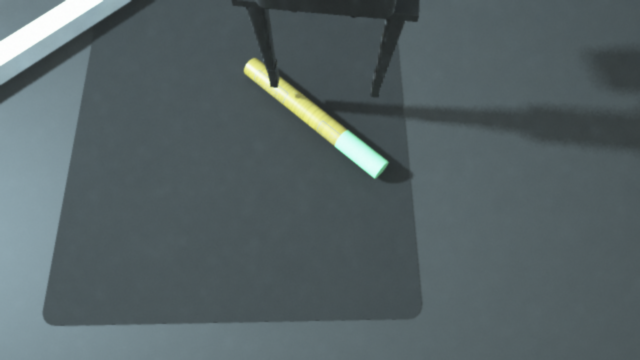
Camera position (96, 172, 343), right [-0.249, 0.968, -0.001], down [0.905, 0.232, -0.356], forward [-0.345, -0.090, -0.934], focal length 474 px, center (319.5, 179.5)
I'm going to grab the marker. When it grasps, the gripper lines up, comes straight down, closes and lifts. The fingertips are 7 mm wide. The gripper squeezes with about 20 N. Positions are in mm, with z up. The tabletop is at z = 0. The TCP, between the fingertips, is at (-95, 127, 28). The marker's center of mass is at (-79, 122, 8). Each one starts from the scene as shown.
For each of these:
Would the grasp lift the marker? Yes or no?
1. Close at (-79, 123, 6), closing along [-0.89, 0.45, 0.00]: Yes
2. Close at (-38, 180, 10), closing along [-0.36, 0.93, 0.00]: No
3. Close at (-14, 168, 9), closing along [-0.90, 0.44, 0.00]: No
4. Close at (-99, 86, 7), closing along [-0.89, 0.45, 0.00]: Yes
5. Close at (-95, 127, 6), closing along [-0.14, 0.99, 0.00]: No
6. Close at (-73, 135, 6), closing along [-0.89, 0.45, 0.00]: Yes
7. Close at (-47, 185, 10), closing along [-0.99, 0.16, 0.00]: No
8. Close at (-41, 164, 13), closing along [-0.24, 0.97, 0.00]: No
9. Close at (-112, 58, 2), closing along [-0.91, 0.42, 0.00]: Yes
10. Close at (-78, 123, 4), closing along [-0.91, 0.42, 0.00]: Yes
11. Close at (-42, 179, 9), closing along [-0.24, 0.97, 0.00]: No
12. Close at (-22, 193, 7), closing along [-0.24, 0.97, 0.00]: No
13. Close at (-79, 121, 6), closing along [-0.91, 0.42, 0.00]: Yes
